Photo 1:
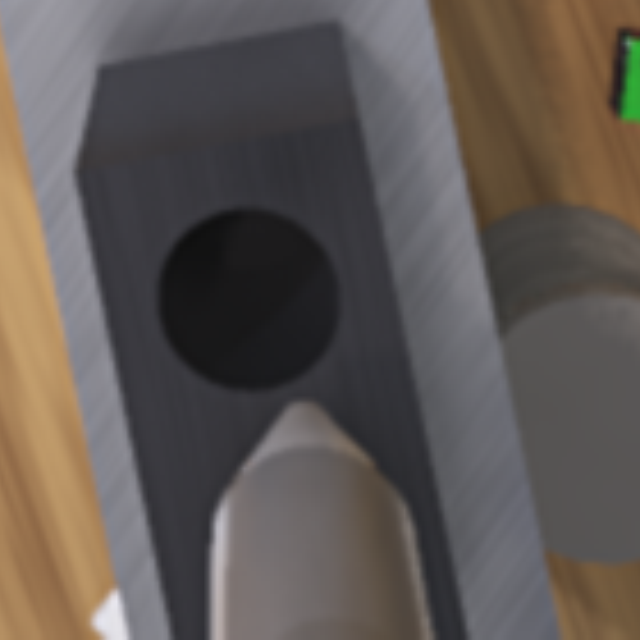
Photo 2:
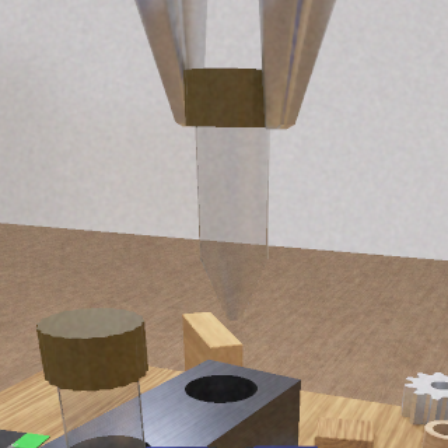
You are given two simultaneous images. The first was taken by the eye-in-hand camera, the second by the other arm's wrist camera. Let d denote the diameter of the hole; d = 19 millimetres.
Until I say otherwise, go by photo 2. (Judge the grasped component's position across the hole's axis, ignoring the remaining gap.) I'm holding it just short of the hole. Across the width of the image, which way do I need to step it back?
To the left.
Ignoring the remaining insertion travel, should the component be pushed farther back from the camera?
Yes.
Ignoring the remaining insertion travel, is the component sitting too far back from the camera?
No.
